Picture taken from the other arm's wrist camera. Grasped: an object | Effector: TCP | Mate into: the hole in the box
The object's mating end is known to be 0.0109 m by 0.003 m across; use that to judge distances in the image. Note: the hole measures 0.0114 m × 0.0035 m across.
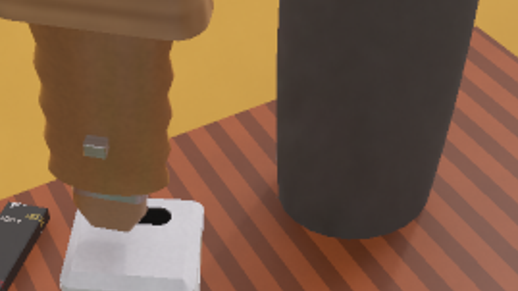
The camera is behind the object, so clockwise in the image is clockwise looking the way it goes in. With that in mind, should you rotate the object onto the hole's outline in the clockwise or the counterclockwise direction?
Rotate it in the counterclockwise direction.

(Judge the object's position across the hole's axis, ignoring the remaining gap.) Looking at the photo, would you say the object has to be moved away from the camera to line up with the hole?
Yes

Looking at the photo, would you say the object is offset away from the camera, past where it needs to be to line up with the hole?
No

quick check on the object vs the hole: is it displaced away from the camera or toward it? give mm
toward the camera, 4 mm

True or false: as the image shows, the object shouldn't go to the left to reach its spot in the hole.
True

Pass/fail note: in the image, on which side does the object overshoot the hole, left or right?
Left

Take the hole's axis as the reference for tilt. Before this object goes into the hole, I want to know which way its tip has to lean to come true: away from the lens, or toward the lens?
Toward the lens

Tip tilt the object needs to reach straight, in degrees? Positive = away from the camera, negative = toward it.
-7°
